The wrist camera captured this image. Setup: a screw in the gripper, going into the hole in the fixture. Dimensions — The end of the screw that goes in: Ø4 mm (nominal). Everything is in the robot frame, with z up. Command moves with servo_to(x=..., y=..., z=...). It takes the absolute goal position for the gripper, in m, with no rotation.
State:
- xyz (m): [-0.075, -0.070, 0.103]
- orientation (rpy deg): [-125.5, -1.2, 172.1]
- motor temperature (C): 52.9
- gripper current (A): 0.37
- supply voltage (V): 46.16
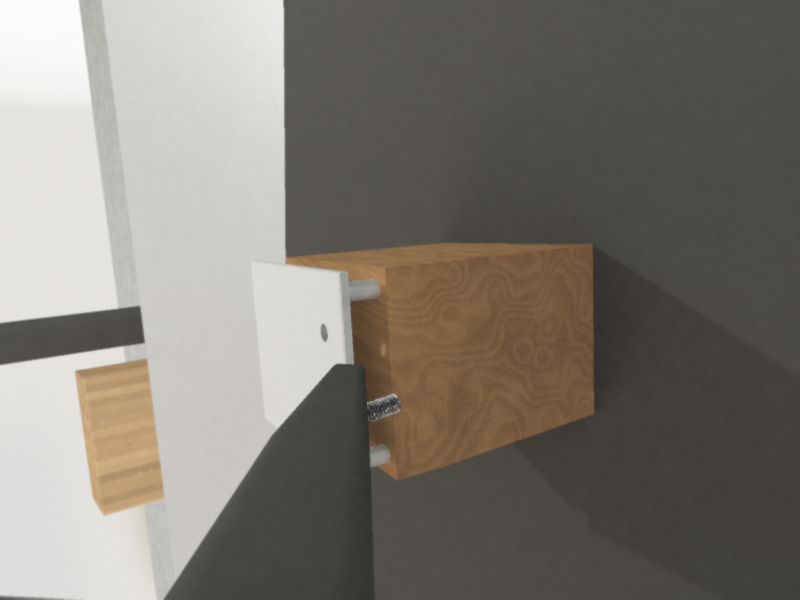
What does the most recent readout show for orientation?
[-125.5, -1.2, 172.1]
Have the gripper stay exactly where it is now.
servo_to(x=-0.075, y=-0.070, z=0.103)
